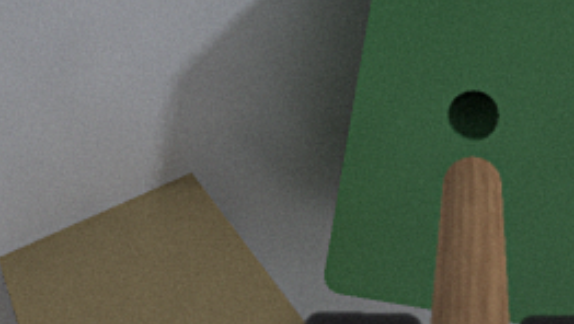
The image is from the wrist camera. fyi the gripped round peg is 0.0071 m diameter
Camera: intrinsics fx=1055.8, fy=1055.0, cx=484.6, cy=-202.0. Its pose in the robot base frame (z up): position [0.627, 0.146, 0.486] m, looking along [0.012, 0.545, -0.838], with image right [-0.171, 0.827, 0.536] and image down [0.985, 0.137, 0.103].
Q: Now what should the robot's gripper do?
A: It's lined up and straight, so push it straight in.
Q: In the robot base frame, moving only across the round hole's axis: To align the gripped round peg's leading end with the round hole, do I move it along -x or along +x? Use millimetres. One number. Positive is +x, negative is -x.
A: 0
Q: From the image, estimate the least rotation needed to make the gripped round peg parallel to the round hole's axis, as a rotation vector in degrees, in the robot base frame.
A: [0, 0, 0]
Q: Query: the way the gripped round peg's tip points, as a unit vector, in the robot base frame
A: [0.00, 0.54, -0.84]
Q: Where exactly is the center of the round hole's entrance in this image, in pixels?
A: [473, 115]
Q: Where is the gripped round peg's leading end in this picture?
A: [472, 186]
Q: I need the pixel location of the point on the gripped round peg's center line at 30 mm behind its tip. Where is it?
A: [470, 307]
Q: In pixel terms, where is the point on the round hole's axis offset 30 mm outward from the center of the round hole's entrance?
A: [471, 195]
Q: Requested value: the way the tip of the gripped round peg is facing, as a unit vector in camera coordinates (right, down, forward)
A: [-0.01, -0.01, 1.00]
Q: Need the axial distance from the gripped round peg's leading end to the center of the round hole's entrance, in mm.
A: 27 mm
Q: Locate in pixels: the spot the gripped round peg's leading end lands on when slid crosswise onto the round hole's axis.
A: [472, 184]
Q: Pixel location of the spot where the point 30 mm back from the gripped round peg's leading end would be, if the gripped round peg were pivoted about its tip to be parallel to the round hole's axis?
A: [470, 308]
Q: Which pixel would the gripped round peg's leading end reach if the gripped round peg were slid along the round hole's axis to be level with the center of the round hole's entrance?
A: [473, 116]
